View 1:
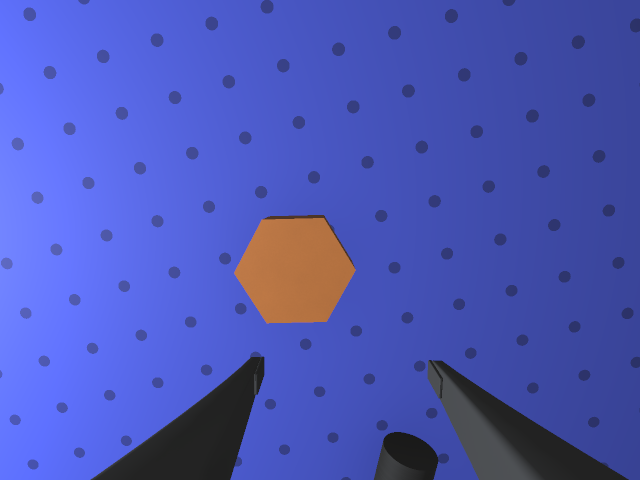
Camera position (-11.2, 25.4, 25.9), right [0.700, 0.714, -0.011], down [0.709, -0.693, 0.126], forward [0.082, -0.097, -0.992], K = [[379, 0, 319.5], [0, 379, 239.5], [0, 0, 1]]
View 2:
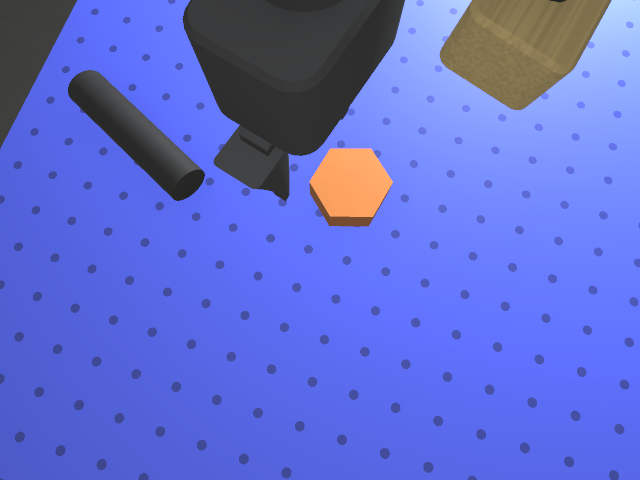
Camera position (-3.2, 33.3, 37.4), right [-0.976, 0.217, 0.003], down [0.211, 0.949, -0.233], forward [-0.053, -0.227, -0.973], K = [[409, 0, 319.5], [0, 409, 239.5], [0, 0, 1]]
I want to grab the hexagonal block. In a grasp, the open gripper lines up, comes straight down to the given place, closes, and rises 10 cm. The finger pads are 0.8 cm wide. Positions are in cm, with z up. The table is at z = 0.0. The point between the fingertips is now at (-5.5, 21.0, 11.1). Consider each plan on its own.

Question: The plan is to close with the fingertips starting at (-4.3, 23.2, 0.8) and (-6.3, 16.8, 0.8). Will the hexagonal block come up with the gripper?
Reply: No.

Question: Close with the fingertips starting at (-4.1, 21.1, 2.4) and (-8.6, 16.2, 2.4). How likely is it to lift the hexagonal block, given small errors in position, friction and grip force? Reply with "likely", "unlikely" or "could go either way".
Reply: could go either way

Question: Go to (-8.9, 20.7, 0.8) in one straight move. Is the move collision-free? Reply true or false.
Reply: false

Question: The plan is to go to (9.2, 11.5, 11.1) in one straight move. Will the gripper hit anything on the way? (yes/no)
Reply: no
